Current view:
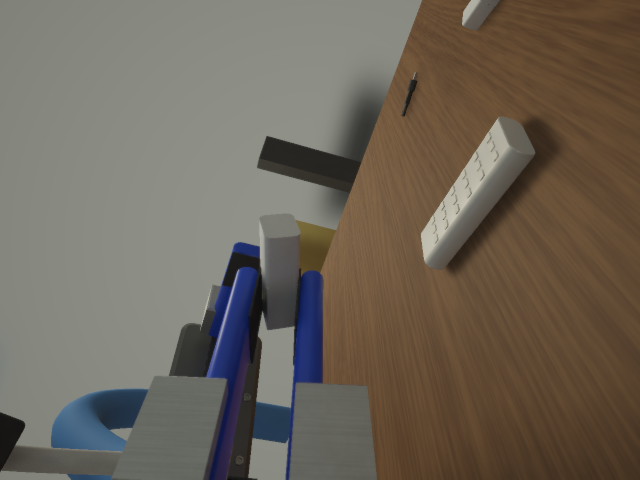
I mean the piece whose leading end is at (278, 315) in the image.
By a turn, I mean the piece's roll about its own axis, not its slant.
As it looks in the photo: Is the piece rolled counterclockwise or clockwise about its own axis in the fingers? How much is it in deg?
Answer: counterclockwise, 16°
